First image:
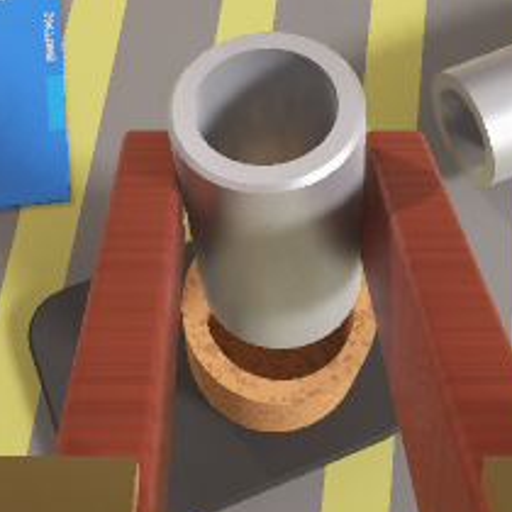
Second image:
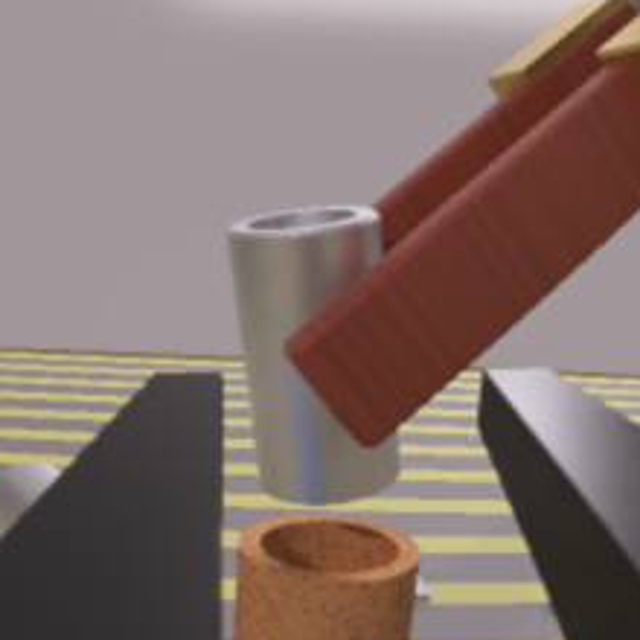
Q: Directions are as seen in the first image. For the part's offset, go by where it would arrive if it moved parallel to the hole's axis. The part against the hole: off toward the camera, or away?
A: away
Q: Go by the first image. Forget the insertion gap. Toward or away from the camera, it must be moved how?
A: Toward the camera
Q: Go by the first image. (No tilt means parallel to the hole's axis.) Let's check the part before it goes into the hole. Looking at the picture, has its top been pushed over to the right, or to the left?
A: Left
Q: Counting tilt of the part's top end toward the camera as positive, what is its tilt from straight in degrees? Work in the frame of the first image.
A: -10.0°
